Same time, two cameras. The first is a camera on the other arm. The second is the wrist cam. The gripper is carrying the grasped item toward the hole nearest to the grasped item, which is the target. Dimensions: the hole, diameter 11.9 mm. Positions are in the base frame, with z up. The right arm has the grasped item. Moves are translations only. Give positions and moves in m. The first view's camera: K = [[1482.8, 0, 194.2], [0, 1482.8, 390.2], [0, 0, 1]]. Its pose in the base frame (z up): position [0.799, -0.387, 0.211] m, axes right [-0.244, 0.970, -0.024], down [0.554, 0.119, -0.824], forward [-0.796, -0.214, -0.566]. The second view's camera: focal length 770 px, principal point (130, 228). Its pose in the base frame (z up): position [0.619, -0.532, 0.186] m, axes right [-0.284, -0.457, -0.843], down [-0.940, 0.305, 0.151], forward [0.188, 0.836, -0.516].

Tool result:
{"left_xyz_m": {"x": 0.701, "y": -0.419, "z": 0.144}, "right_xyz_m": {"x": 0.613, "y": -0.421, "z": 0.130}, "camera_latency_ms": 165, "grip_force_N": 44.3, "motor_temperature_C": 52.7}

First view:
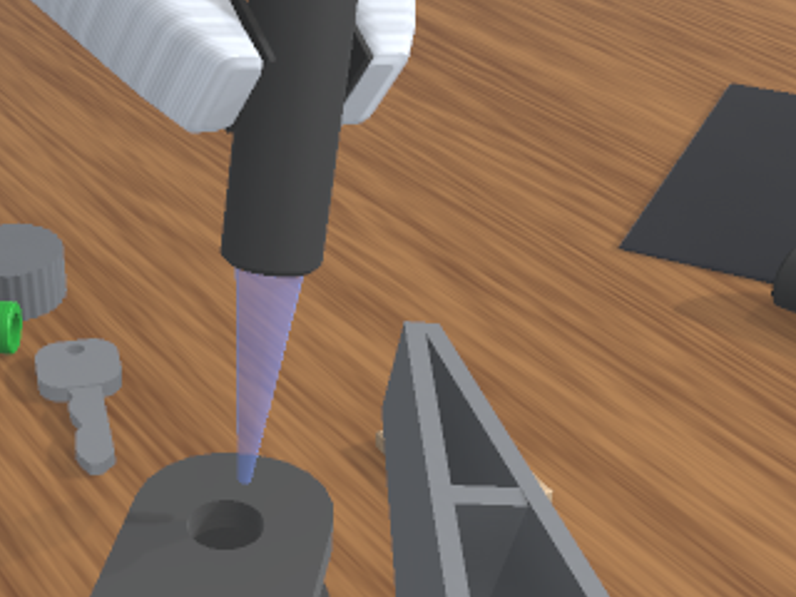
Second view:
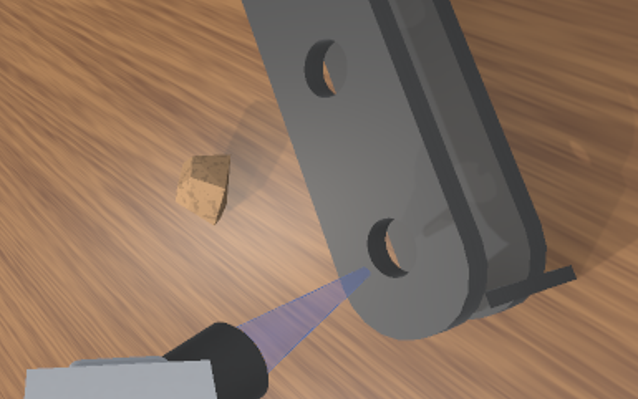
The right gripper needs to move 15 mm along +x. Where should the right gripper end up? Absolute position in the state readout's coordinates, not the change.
{"x": 0.628, "y": -0.421, "z": 0.130}

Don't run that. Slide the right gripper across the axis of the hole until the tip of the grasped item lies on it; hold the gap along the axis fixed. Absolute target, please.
{"x": 0.616, "y": -0.423, "z": 0.130}
